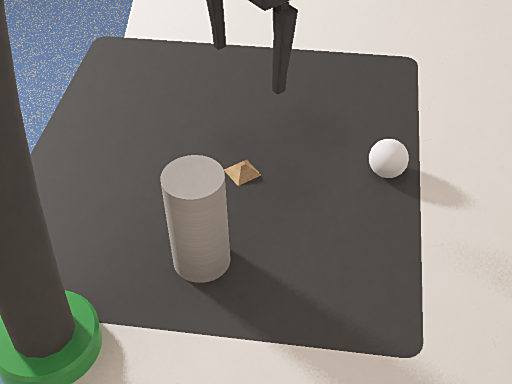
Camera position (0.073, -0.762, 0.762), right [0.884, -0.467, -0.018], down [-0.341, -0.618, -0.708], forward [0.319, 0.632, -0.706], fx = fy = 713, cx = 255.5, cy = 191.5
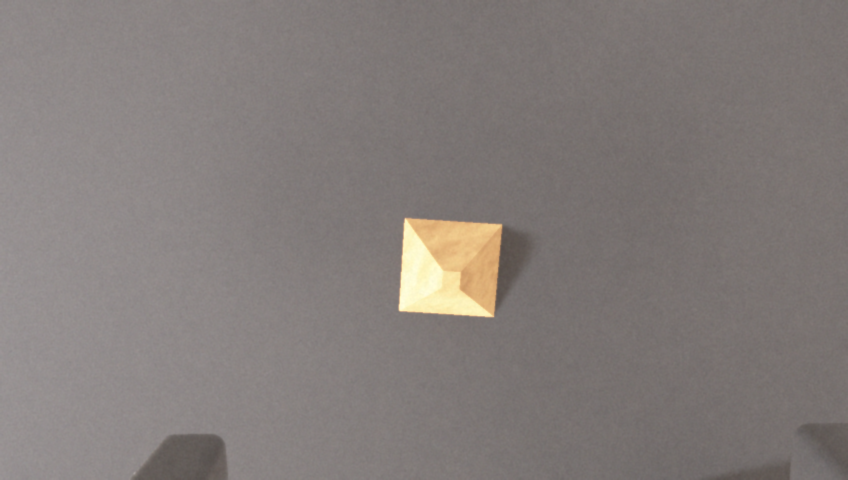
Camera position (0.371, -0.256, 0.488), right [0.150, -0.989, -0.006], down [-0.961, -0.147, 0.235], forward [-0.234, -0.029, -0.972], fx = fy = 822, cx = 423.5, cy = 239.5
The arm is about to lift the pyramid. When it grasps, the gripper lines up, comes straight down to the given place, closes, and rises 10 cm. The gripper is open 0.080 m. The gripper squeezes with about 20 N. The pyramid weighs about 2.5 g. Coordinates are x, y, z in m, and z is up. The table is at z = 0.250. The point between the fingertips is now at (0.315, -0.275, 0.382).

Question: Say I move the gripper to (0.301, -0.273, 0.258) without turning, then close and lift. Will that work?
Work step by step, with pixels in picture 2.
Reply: Open fingertips: (314, 294) and (588, 289)
Their height above the table: 0.008 m
Way in: clear.
The fingers overlap it by 0.005 m from their tips.
They meet a corner or a slope.
That's too steep for friction to hold.
Answer: No.

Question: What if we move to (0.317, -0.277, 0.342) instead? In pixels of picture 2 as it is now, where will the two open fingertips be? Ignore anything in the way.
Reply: (286, 352) and (713, 345)

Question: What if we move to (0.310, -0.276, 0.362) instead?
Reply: (254, 436) and (736, 428)

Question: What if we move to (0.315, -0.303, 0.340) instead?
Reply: (423, 378) and (841, 371)

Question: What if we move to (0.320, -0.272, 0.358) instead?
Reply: (243, 368) and (721, 359)

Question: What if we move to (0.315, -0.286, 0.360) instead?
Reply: (319, 410) and (796, 401)

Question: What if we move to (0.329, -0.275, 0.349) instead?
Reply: (278, 304) and (733, 296)
